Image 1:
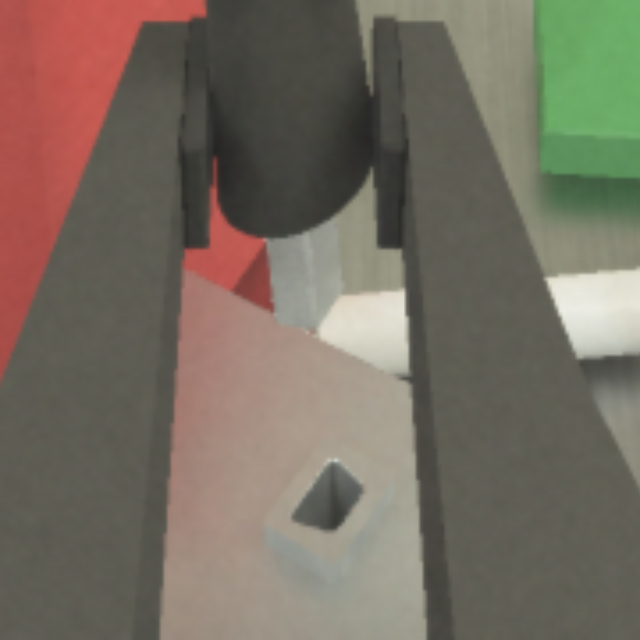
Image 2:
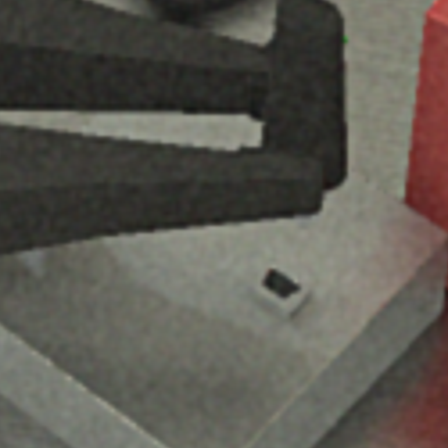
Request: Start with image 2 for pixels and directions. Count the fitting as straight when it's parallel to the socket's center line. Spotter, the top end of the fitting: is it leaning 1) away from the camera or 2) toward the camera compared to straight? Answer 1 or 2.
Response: 1
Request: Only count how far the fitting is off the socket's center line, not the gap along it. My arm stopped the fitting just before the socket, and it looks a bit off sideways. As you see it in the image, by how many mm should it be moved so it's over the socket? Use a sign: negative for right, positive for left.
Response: +3.4 mm
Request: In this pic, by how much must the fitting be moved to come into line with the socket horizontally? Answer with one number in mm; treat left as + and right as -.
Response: +3.4 mm
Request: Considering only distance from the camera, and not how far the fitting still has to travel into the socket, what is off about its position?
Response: It is too far from the camera
